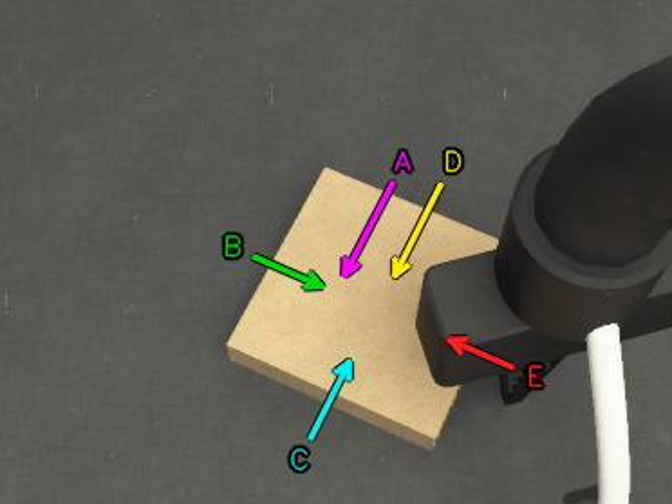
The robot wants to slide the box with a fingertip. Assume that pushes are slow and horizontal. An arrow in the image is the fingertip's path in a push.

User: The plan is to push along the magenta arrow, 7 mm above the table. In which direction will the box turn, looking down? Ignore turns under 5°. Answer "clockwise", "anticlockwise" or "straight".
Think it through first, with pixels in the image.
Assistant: The push goes from (392, 183) to (344, 274).
In the image, it goes mostly down.
The center of mass is at (376, 304).
The push's line passes left of the center of mass.
Pushing down, left of the center of mass, turns it counterclockwise.
Answer: anticlockwise
